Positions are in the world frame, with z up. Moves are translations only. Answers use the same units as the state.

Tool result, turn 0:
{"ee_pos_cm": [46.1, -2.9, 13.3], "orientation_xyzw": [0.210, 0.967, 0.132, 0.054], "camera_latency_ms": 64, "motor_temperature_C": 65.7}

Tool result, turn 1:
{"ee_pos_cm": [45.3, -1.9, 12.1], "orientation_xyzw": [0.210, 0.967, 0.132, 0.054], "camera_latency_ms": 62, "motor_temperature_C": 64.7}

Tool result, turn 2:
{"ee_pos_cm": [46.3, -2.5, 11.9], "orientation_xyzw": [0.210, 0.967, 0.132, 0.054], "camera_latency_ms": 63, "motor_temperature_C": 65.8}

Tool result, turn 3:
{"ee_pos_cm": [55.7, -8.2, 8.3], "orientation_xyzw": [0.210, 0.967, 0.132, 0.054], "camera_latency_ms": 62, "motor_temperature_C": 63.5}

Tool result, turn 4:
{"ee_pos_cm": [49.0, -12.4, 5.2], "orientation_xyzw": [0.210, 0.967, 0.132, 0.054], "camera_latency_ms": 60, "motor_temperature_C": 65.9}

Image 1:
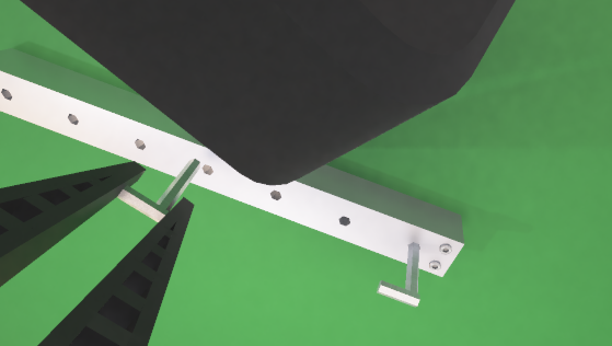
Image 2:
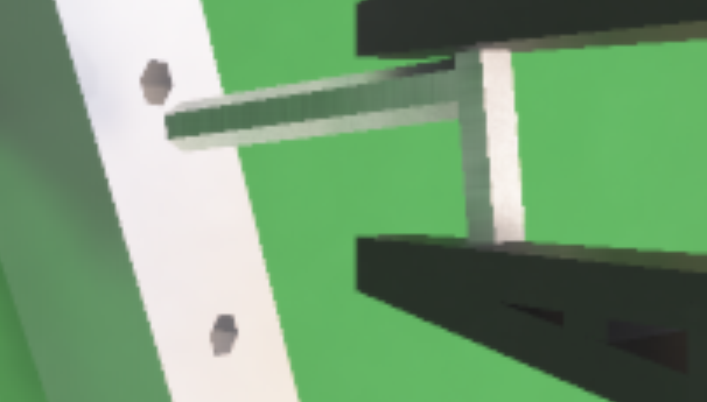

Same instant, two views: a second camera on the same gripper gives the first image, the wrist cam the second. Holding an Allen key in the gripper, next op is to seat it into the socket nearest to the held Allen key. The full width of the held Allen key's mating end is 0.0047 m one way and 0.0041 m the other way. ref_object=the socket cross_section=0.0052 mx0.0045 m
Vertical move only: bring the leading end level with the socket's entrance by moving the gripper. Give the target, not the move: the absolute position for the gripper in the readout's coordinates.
[49.0, -12.4, 4.4]

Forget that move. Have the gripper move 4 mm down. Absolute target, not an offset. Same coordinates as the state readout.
[49.0, -12.4, 4.8]
